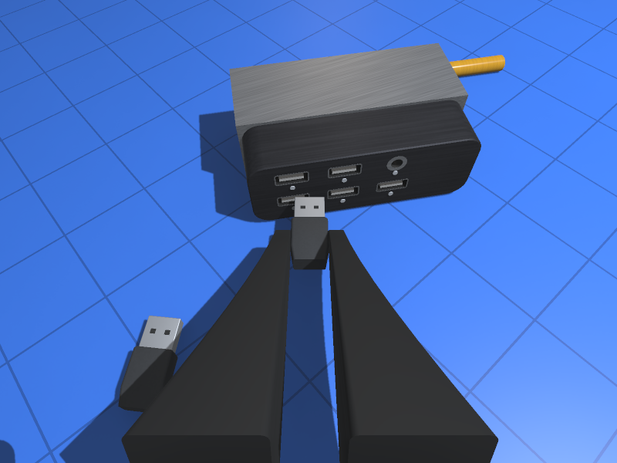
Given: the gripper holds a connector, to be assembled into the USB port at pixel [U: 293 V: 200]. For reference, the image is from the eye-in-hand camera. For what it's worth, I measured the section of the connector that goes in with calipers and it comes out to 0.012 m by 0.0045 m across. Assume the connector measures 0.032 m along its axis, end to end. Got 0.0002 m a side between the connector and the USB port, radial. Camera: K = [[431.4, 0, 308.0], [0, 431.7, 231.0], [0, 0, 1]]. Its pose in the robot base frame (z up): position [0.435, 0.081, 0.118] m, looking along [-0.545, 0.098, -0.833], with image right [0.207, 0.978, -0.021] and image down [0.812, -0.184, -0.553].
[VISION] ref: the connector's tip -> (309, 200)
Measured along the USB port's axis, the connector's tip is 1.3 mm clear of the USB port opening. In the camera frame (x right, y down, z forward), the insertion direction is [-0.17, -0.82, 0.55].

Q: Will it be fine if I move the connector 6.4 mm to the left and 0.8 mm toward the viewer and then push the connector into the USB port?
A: No. Tilt the connector's tail end 9 degrees to the right and 6 degrees away from the viewer, pivoting on its leading end. Then make that move, and slide it straight in.
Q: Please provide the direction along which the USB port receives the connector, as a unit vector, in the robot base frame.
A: [-1.00, 0.04, 0.00]
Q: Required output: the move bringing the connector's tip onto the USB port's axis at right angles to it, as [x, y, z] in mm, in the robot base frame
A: [-0.2, -6.4, 0.2]
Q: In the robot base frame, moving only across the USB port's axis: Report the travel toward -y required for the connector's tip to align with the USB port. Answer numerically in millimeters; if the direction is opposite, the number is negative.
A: 6.4
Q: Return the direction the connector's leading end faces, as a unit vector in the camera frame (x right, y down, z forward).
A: [0.00, -0.78, 0.63]
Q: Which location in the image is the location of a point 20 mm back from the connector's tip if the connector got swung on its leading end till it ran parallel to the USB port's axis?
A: (318, 241)
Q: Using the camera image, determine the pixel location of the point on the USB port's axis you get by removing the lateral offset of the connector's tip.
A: (294, 202)
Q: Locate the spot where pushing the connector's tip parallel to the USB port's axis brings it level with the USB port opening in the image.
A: (309, 198)
